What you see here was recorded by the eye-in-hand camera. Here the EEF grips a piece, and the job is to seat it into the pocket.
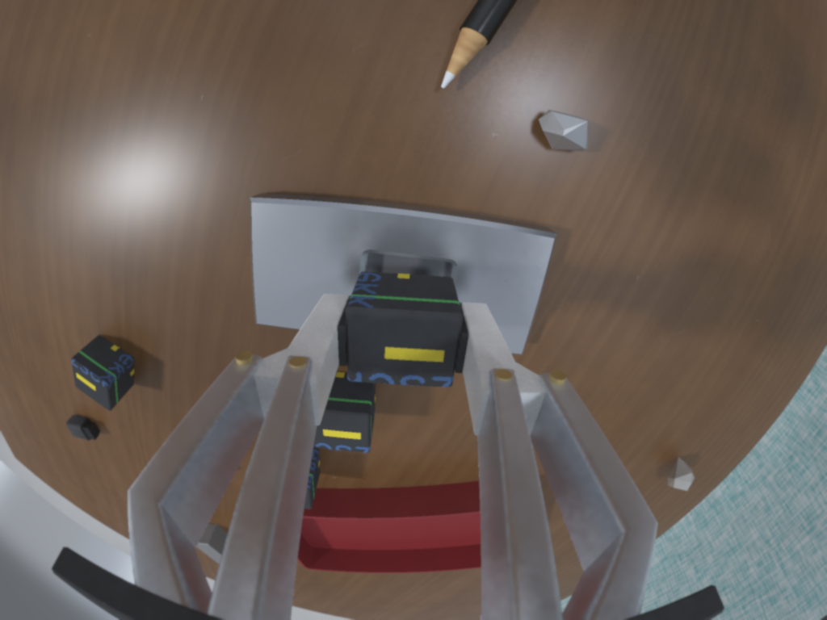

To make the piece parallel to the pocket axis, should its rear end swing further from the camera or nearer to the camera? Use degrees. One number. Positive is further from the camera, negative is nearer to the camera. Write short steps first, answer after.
If it were straight, the piece would be seen about 26° from end-on
It's seen about 26° from end-on
Its rear end leans 26 - 26 = 0°
Final answer: 0
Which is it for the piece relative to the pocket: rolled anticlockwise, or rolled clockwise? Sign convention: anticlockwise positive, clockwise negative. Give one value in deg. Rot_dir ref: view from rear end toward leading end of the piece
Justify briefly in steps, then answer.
Across its leading end, its midline runs from [361, 304] to [447, 309]
Matched to the pocket, that would run from [361, 301] to [446, 311]
So it's rolled about 3° anticlockwise
Final answer: +3
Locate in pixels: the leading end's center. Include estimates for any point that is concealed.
[404, 306]
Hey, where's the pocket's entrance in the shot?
[405, 291]
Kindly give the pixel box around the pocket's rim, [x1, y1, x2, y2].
[360, 253, 453, 325]
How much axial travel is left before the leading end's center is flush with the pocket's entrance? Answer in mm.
13.5 mm
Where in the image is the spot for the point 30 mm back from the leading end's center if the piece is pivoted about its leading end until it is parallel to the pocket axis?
[402, 347]
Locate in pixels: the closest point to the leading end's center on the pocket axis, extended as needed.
[404, 304]
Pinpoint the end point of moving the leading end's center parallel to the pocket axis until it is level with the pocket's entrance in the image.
[405, 293]
